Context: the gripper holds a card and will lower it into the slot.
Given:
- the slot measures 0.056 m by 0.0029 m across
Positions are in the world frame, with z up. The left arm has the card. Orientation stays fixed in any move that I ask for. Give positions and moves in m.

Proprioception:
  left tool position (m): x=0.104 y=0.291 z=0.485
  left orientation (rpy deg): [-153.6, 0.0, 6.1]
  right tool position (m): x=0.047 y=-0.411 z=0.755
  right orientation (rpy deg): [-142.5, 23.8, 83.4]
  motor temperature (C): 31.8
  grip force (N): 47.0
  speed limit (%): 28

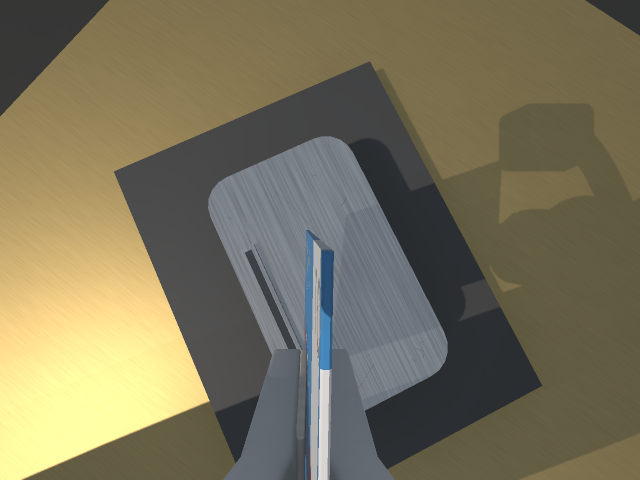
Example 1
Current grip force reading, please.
47.0 N
